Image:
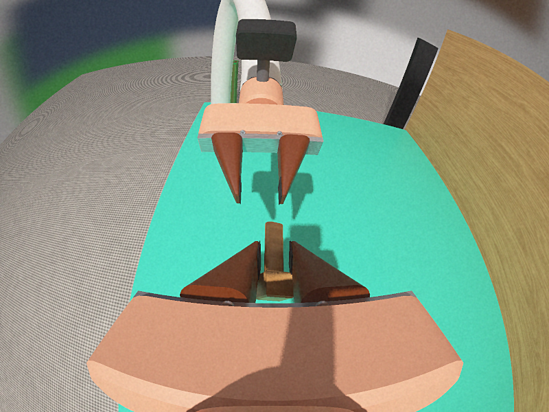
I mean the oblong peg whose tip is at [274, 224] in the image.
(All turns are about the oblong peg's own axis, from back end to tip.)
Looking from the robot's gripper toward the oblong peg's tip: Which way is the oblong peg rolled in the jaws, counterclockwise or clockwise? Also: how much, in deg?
clockwise, 26.3 degrees
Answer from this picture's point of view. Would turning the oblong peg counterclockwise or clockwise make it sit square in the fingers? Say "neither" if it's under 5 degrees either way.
counterclockwise
